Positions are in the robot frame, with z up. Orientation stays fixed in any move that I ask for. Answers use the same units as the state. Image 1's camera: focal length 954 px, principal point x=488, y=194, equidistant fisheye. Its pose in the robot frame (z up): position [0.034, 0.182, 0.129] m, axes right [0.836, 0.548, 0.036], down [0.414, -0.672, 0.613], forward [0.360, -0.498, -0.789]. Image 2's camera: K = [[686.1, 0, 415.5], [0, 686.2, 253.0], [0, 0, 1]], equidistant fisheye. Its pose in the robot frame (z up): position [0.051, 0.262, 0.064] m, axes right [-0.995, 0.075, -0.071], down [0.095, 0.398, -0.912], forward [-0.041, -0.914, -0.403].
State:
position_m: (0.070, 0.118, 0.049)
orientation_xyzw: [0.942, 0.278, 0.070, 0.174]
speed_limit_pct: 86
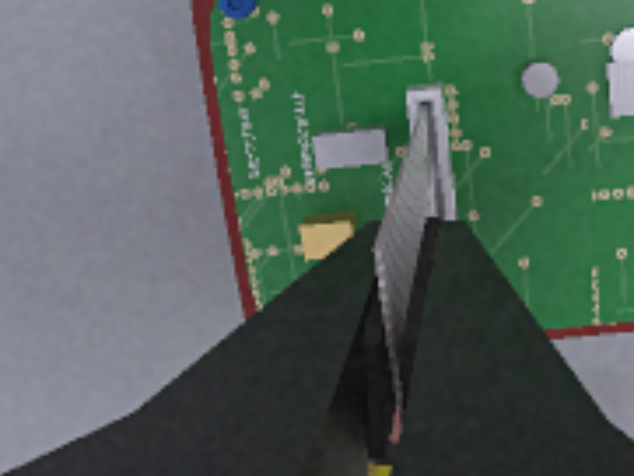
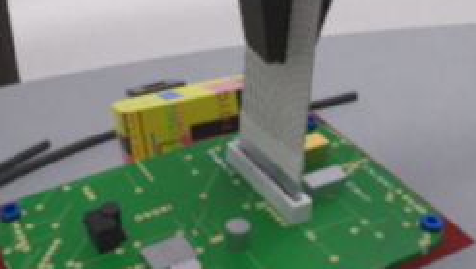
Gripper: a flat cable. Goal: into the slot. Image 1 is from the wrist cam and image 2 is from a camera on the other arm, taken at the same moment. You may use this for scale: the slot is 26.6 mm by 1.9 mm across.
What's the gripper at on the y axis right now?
0.118 m
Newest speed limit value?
86%
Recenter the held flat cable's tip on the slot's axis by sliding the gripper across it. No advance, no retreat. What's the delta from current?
(0.000, 0.000, 0.000)
